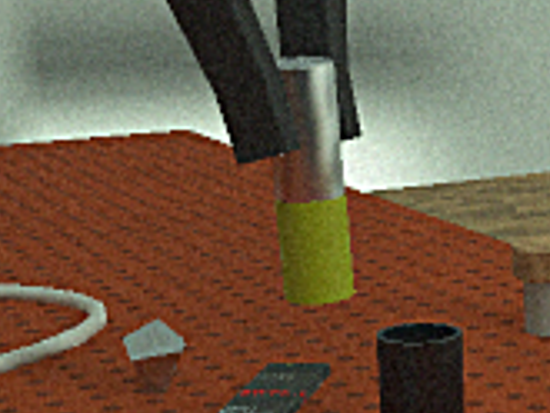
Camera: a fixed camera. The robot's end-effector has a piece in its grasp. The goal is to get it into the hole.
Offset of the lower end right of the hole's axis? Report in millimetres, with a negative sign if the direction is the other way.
-28.8
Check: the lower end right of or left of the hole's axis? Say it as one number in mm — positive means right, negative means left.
-28.8
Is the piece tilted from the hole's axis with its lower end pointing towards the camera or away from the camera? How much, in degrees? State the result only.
3° away
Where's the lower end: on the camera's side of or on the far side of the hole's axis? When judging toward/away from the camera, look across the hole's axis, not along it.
far side
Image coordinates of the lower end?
(319, 295)
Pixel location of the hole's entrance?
(419, 332)
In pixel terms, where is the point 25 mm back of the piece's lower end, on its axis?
(311, 214)
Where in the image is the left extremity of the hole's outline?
(381, 334)
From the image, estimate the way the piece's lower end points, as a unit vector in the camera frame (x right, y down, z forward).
[0.05, 0.94, 0.35]
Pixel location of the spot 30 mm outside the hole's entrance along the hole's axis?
(415, 231)
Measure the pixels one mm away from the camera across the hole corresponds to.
0.9
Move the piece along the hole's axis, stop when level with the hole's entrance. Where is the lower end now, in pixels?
(321, 317)
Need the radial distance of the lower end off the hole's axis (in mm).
37.4
